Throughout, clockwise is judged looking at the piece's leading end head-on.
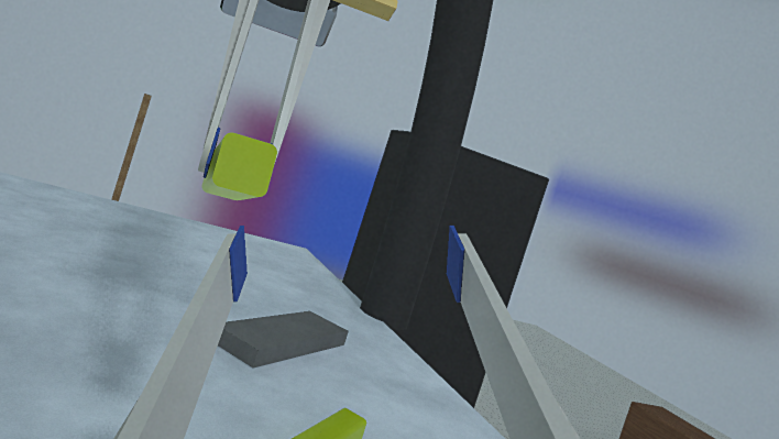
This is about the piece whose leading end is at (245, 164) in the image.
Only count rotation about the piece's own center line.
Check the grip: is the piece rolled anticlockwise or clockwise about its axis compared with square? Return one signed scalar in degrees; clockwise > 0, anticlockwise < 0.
-1
